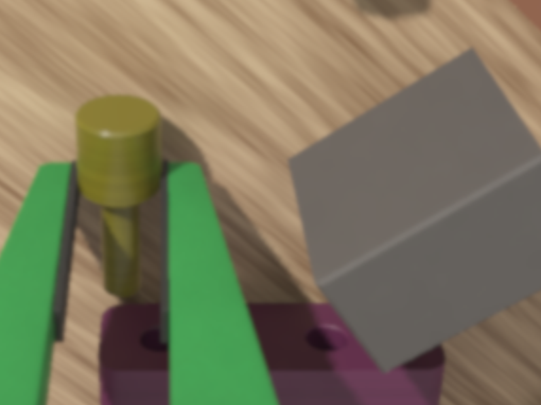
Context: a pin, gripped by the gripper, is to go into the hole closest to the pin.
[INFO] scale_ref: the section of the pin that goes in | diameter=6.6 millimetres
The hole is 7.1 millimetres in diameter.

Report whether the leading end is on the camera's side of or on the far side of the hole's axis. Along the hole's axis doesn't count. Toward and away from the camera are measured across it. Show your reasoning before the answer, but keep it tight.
Leading end at [121, 285], hole at [160, 338]
Gap along the axis ≈ 7.2 mm
Pushed straight in, it lands at [122, 319]
Its miss has a component of 19.9 px away from the camera
Scale that way ≈ 3.34 px/mm
Offset = 19.9 / 3.34 = 6.0 mm
Answer: far side

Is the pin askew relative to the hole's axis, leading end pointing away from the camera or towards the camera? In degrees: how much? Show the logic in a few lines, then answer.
If it were straight, the pin would be seen about 57° from end-on
It's seen about 53° from end-on
Its tail end leans 57 - 53 = 4° towards the camera, so its leading end points away from the camera
Answer: away, 4°

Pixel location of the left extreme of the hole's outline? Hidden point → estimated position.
[139, 339]

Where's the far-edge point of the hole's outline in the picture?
[160, 326]

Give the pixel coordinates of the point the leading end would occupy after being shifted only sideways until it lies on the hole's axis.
[160, 303]

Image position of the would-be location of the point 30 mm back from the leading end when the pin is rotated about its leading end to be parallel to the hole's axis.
[117, 128]
